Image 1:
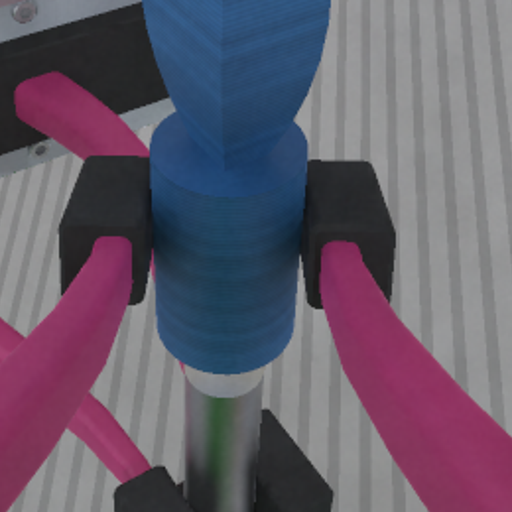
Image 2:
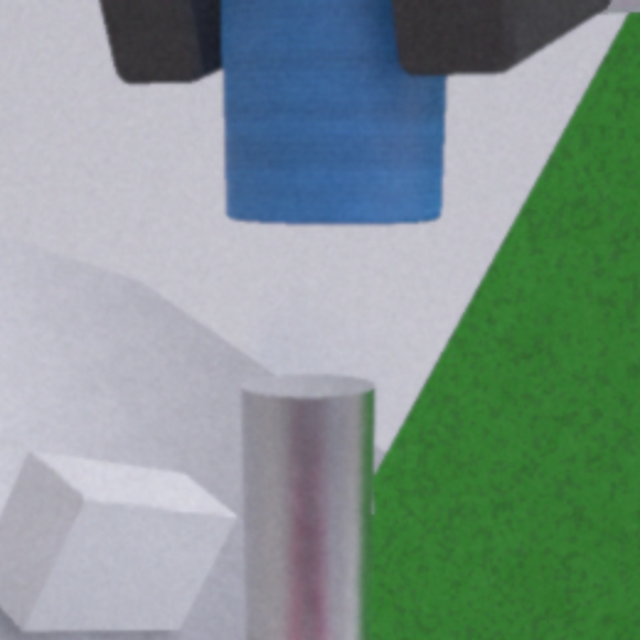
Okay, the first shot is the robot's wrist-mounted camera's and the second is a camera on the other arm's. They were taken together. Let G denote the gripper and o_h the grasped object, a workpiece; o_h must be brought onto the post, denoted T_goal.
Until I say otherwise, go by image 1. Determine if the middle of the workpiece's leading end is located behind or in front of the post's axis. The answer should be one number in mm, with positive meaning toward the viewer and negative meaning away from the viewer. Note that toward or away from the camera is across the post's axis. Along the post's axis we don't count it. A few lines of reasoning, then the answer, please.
Image 1: leading end at [225, 320], post at [224, 364]
Image 2: leading end at [333, 218], post at [308, 384]
Let g be the gap along the axis, d the offset away from image 1's camera, and s the offset to the right in image 1
s ≈ -0.1 mm
In image 1 it looks 4.5 mm out along the axis: 0.63 g + 0.78 d = 4.5
In image 2 it looks 11.1 mm out along the axis: 0.99 g - 0.14 d + 0.09 s = 11.1
Solving: g = 10.8 mm, d = -3.0 mm
So: 3.0
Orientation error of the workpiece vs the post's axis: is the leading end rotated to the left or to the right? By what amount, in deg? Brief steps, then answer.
Leading end at [225, 320]
30 mm back along its center line: [230, 89]
If it were straight, that would be at [233, 91]
The difference has a component of 3.5 px to the left
At about 11.32 px/mm, that's 3.5 / 11.32 = 0.3 mm
Its back end leans asin(0.3 / 30) = 1° that way, so its leading end points to the right
So: Right, 1°
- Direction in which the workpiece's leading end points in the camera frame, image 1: [-0.01, 0.82, 0.58]
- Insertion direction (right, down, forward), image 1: [-0.02, 0.81, 0.59]
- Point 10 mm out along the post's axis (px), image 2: [308, 233]
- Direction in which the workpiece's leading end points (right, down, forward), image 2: [0.00, 0.94, 0.34]
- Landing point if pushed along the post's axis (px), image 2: [332, 379]
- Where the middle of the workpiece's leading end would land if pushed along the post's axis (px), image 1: [222, 385]
